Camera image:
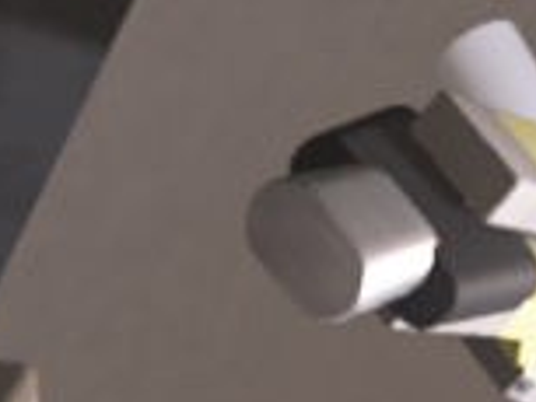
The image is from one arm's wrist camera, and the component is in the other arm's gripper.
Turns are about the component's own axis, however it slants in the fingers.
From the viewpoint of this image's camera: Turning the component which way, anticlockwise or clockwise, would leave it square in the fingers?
Anticlockwise
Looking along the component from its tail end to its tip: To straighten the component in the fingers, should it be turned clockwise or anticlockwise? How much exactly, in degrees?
Clockwise, 6°
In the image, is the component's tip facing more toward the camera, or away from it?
Toward
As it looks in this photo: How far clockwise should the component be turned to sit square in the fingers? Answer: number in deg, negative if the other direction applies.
-6
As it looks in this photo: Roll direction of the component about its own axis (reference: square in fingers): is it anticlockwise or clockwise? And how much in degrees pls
Clockwise, 6°
